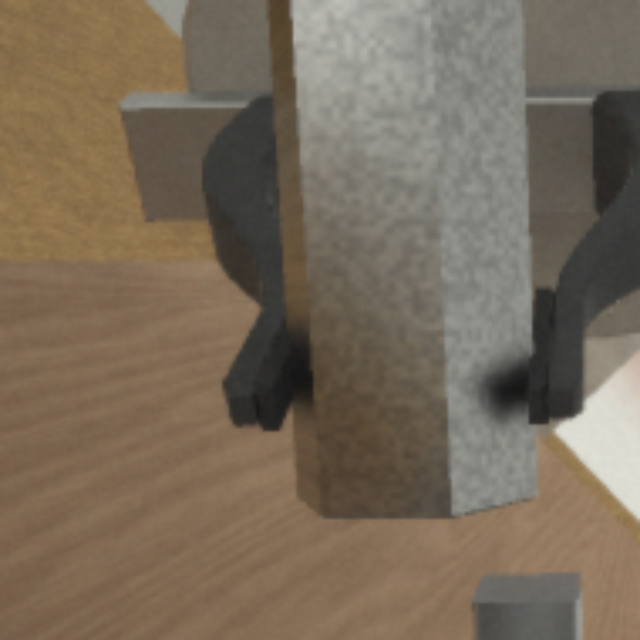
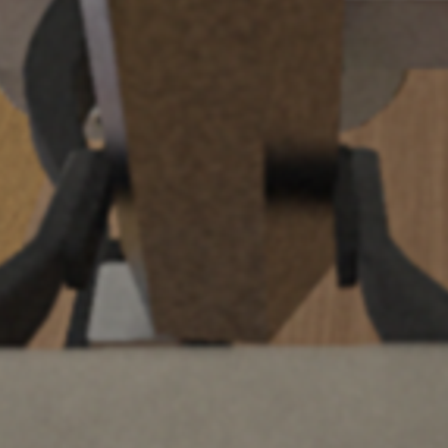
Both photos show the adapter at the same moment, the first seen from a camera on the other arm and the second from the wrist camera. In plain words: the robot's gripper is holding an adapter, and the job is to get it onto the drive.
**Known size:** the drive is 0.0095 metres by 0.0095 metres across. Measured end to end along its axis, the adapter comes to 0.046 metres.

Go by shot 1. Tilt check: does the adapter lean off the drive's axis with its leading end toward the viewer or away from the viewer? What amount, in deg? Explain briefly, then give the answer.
If it were straight, the adapter would be seen about 79° from end-on
It's seen about 81° from end-on
Its tail end leans 81 - 79 = 2° away from the viewer, so its leading end points toward the viewer
Answer: Toward, 2°
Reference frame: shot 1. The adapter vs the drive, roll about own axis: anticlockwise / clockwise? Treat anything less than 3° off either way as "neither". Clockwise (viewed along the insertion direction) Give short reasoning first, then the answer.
Across its leading end, its midline runs from (308, 509) to (517, 490)
Matched to the drive, that would run from (309, 502) to (523, 497)
So it's rolled about 24° anticlockwise
Answer: Anticlockwise
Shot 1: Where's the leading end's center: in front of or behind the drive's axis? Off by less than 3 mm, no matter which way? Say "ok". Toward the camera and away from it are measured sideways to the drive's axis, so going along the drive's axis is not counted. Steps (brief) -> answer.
Shot 1: leading end at (416, 499), drive at (528, 587)
Shot 2: leading end at (227, 257), drive at (138, 300)
Let g be the gap along the axis, d the offset away from shot 1's camera, and s the offset to the right in shot 1
s ≈ -9.7 mm
In shot 1 it looks 8.3 mm out along the axis: 0.96 g + 0.27 d + 0.01 s = 8.3
In shot 2 it looks 2.4 mm out along the axis: 0.58 g - 0.81 d + 0.09 s = 2.4
Solving: g = 8.2 mm, d = 1.8 mm
Answer: ok
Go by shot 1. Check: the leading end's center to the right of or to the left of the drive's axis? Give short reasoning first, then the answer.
Leading end at (416, 499), drive at (528, 587)
Gap along the axis ≈ 8.3 mm
Pushed straight on, it lands at (421, 588)
Its miss has a component of 107.2 px to the left
Scale that way ≈ 11.02 px/mm
Offset = 107.2 / 11.02 = 9.7 mm
Answer: Left
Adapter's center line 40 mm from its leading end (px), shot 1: (395, 40)
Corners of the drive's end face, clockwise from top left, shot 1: (481, 575), (581, 572), (579, 600), (471, 603)
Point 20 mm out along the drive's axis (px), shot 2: (121, 176)
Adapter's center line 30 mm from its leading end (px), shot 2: (214, 51)
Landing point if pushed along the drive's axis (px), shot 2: (230, 305)
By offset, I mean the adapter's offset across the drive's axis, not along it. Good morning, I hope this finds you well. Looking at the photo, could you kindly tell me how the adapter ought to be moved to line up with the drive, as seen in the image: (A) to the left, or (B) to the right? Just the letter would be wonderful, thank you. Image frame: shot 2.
A
